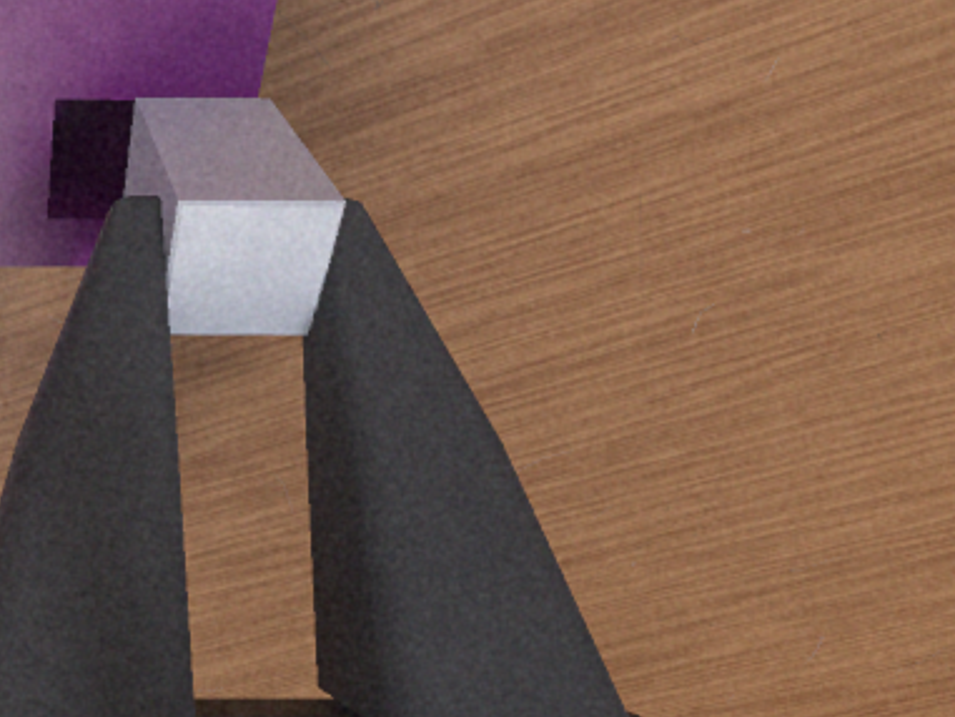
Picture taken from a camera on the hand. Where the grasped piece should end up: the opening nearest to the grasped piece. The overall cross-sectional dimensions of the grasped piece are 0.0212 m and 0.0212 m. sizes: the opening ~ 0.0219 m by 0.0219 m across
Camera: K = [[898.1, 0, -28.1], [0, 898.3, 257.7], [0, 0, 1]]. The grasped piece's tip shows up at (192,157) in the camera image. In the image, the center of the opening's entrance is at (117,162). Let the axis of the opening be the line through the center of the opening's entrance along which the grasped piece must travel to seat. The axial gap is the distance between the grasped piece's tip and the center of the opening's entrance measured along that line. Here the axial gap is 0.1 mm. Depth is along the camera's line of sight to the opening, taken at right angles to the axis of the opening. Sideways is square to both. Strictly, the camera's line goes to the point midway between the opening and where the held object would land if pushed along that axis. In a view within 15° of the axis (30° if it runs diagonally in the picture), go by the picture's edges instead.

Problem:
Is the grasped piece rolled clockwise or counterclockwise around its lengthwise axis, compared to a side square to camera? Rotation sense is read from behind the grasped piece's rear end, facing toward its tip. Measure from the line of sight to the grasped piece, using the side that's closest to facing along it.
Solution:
Clockwise
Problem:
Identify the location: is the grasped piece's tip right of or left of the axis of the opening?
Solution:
Right
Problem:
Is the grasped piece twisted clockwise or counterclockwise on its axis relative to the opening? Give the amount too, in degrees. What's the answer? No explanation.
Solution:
0.1 deg clockwise
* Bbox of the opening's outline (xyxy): [46, 99, 193, 220]
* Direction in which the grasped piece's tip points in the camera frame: [-0.01, -0.54, 0.84]
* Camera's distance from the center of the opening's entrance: 15.1 cm
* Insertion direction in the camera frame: [-0.01, -0.54, 0.84]
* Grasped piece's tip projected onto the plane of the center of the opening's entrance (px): (192,156)
